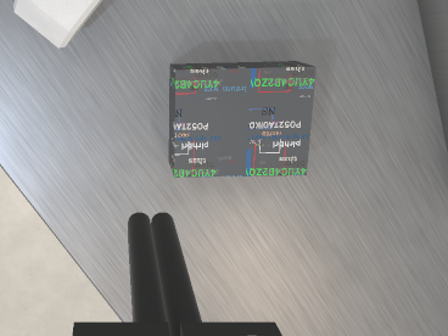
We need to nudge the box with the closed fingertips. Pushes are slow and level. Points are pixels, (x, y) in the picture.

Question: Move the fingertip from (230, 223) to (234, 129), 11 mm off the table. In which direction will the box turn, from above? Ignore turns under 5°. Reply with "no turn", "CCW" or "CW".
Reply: no turn
